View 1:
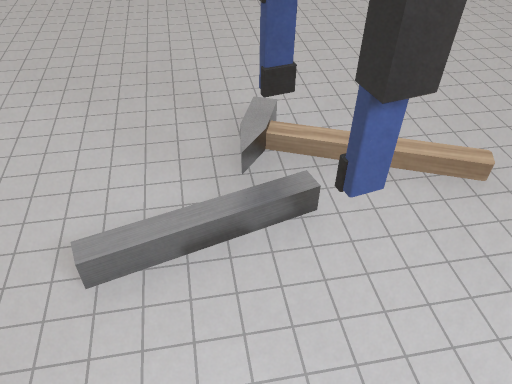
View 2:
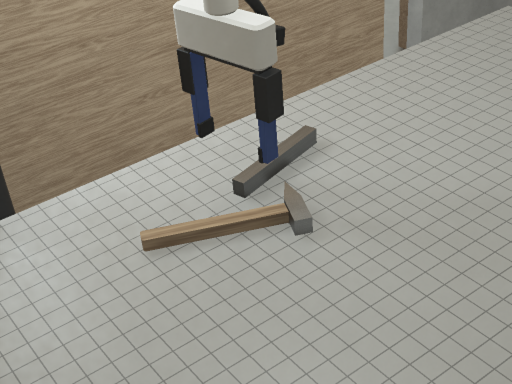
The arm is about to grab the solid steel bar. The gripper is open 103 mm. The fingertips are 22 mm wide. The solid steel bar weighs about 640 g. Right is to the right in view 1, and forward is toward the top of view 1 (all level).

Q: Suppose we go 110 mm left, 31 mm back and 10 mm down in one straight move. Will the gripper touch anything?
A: No
